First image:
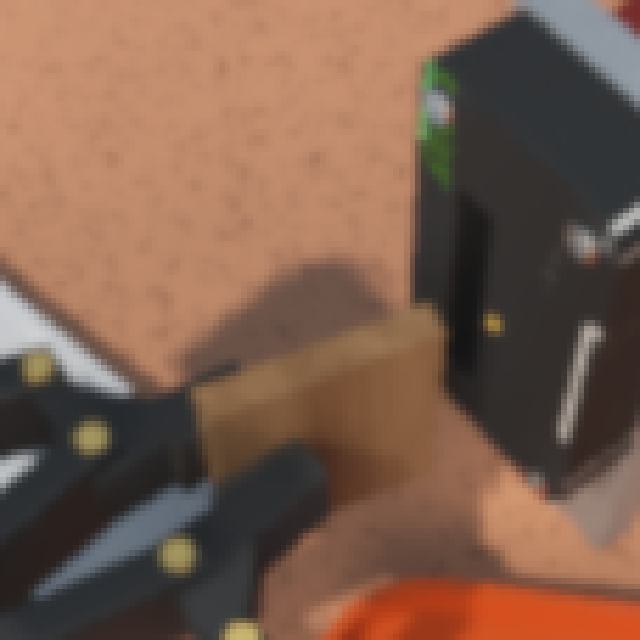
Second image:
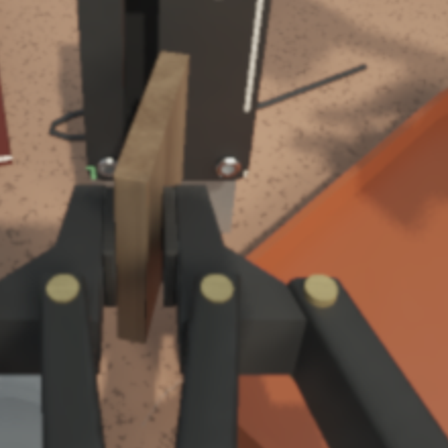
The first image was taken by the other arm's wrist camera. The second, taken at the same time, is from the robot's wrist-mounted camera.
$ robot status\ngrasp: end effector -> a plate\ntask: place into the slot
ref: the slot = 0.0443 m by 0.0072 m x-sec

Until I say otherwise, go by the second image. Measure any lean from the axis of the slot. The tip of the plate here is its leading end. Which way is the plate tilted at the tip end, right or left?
Right
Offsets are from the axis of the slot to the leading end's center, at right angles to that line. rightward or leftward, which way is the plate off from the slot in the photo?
rightward
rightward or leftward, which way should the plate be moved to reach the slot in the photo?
leftward
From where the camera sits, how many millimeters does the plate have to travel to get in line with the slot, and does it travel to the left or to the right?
6.1 mm, to the left
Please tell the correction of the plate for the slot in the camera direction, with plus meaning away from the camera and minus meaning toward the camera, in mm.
-10.0 mm
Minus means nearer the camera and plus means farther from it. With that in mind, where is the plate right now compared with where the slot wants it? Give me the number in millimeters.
+10.0 mm
